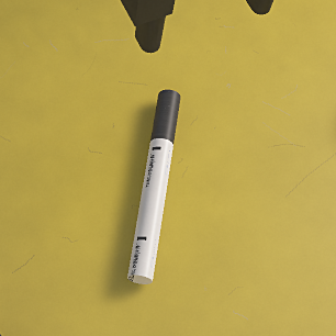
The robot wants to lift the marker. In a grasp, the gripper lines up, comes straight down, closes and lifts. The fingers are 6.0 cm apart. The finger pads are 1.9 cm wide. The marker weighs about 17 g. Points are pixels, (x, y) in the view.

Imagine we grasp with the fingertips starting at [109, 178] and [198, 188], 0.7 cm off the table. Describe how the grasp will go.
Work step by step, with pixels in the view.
Way in: clear.
The fingers overlap it by 1.0 cm from their tips.
Width at the pads: 1.5 cm
Once gripped, the pads press on it head-on.
Weight: about 17 g
Center of mass: [155, 182], 0.0 cm horizontally from the middle of where it's gripped
The pads can hold that.
Answer: It's held firmly, and lifts cleanly.
